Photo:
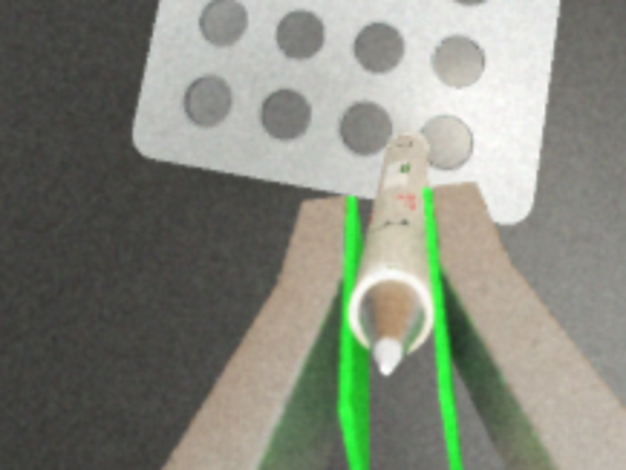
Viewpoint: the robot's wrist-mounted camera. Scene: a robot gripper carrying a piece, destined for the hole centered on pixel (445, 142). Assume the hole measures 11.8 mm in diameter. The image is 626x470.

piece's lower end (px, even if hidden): (407,147)
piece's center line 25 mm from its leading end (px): (405,166)
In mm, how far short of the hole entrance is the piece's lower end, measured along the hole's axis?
Can't tell exactly when looking along the axis: roughly 0 to 25 mm. A look from the side would help.
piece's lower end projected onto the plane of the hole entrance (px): (408,146)
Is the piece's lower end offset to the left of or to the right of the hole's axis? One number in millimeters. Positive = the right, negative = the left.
-8.6
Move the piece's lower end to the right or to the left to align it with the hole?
right
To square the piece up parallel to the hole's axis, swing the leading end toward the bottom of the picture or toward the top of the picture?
down
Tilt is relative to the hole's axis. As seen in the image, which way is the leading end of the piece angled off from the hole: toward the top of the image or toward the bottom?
top
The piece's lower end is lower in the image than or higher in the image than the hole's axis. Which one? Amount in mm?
0.9 mm lower
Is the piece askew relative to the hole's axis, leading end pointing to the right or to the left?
left
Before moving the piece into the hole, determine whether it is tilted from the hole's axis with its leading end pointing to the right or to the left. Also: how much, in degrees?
2° left
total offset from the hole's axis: 8.7 mm
